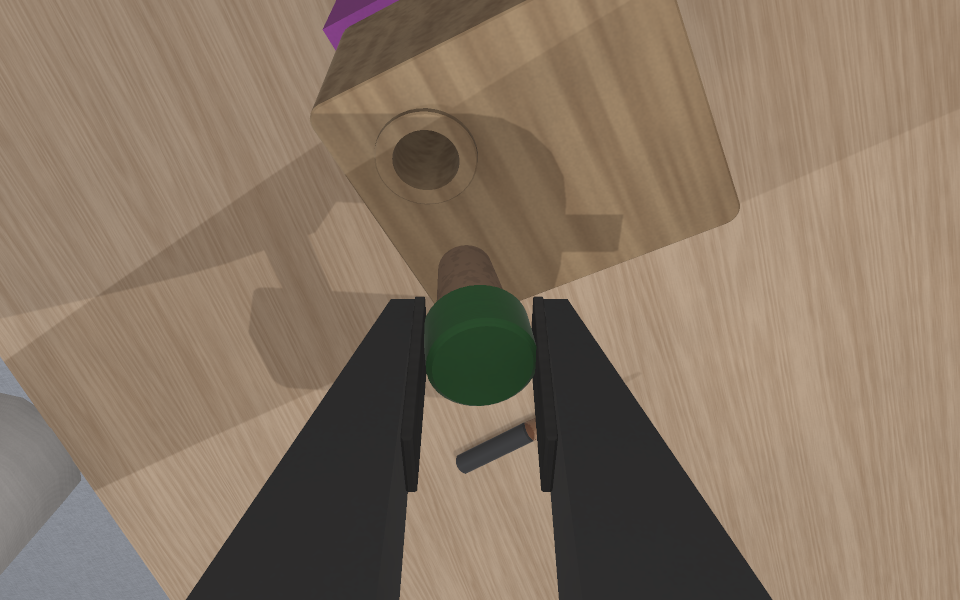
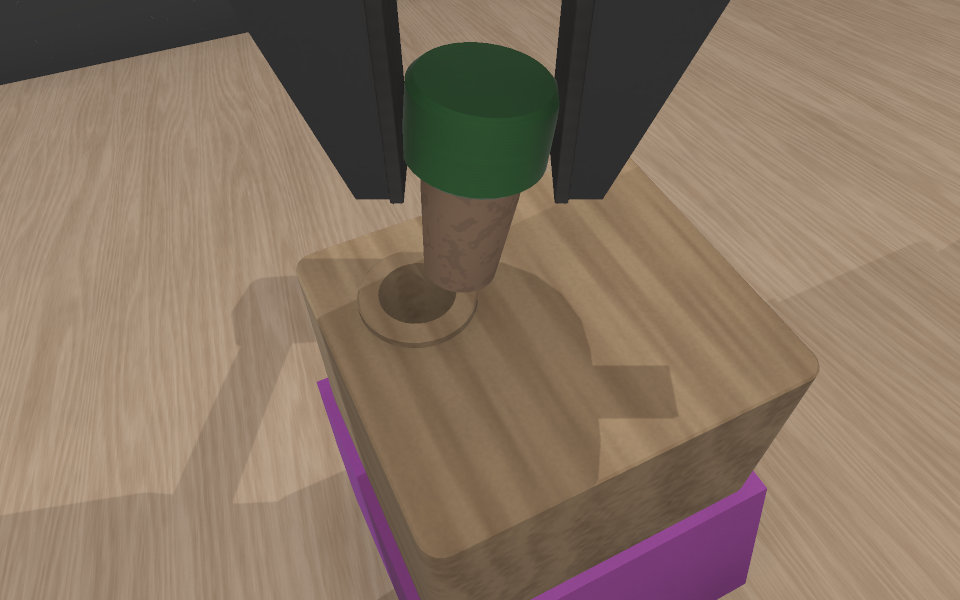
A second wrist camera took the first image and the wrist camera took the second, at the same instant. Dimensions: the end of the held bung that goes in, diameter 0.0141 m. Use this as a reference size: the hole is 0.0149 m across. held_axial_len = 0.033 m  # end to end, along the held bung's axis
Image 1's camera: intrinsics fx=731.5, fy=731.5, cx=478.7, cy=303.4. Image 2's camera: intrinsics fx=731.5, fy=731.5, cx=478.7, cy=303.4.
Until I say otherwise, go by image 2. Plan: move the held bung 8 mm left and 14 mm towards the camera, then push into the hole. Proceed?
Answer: No. That move goes the wrong way. Swing the held bung's rear end 7° left and 4° towards the camera, pivoting on its leading end. Move the held bung 8 mm left and 14 mm away from the camera. Then guide it straight in.

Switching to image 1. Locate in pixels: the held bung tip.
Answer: [464, 268]

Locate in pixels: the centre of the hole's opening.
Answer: [425, 160]

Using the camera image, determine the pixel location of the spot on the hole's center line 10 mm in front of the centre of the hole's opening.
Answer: [423, 184]

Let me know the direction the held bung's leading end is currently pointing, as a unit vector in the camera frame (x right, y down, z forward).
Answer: [-0.11, -0.57, 0.82]

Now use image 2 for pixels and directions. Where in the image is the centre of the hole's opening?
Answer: [417, 292]

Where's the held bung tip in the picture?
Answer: [460, 266]

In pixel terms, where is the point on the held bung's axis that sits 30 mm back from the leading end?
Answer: [482, 96]

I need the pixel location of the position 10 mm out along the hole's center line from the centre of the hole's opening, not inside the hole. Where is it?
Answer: [413, 257]

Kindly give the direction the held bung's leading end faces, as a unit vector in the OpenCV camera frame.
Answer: [-0.11, 0.68, 0.73]

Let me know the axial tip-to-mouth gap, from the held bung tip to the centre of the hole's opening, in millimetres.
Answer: 22 mm

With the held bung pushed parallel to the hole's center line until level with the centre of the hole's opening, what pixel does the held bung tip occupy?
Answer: [462, 348]

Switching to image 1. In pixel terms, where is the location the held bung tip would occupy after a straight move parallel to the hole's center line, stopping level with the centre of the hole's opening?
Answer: [466, 210]

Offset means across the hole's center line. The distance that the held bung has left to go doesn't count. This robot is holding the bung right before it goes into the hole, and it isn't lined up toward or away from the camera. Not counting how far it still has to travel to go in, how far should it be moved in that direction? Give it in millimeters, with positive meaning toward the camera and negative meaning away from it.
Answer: +12 mm

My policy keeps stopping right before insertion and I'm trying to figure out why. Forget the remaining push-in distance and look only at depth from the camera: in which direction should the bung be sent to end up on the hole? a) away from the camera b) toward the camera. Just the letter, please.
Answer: b
